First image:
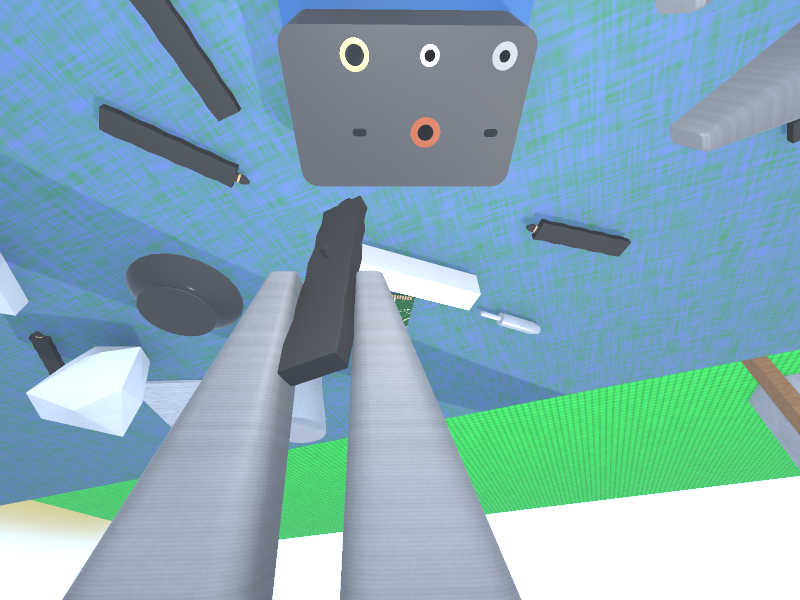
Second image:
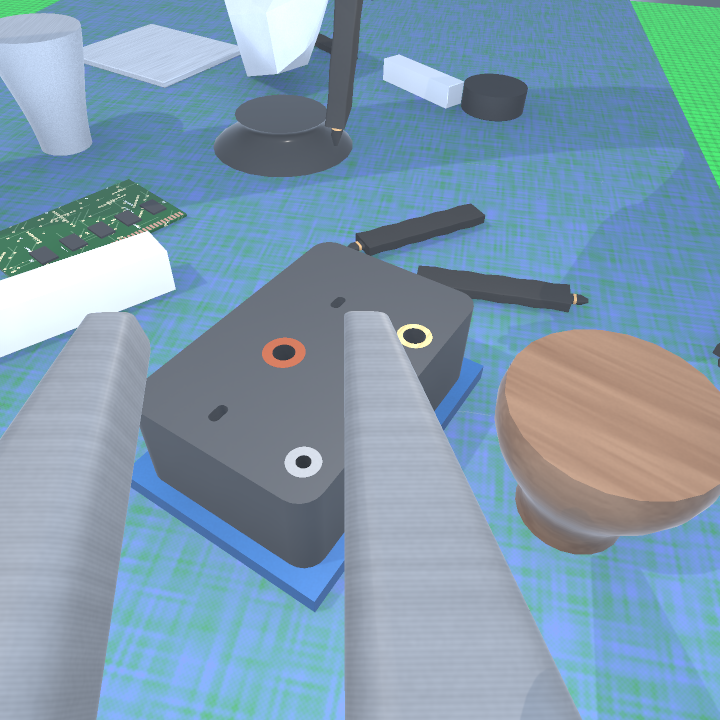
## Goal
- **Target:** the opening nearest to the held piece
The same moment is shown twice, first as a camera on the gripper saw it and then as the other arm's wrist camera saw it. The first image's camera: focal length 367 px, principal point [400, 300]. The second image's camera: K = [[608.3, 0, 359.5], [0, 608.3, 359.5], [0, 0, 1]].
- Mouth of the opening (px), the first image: [359, 132]
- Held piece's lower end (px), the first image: [347, 200]
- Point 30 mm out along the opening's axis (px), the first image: [354, 165]
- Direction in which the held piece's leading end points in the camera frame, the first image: [-0.02, -0.64, 0.77]
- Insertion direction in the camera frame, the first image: [-0.02, -0.72, 0.70]
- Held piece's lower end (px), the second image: [336, 144]
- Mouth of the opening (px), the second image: [338, 302]
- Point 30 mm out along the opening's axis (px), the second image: [338, 219]
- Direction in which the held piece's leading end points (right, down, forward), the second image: [-0.12, 0.66, 0.74]
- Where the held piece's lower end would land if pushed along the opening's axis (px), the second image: [336, 299]
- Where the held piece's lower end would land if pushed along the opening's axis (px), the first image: [357, 136]
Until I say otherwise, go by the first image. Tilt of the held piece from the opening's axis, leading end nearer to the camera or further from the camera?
Further
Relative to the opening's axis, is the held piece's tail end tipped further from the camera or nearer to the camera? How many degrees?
6° nearer
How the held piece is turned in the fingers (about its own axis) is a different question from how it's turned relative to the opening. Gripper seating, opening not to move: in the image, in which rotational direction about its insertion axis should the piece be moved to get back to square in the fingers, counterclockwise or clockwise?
Clockwise
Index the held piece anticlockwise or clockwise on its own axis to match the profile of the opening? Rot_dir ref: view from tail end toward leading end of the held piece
Clockwise
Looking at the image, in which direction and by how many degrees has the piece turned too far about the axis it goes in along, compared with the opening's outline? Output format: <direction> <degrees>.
counterclockwise 25
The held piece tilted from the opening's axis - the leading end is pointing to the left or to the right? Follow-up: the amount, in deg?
1° right
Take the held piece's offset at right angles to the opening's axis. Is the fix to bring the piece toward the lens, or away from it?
Toward the lens, 1.6 mm.
